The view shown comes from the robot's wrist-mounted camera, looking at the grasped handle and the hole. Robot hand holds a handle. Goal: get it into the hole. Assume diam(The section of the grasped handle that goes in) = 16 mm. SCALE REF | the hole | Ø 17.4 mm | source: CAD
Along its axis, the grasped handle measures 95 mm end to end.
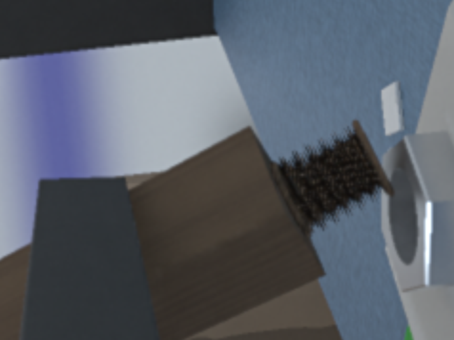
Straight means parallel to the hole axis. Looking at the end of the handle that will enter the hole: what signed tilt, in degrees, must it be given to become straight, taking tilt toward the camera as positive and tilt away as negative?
-15°
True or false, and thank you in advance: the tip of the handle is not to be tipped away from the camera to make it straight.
False
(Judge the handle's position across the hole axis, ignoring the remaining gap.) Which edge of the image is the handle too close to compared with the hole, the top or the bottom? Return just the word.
top
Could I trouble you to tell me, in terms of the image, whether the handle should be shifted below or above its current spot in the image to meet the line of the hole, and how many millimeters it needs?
Below, 11.1 mm
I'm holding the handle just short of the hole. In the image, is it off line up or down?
up
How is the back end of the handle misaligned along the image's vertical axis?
Tilted down
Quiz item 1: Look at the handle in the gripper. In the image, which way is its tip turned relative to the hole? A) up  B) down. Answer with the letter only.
A
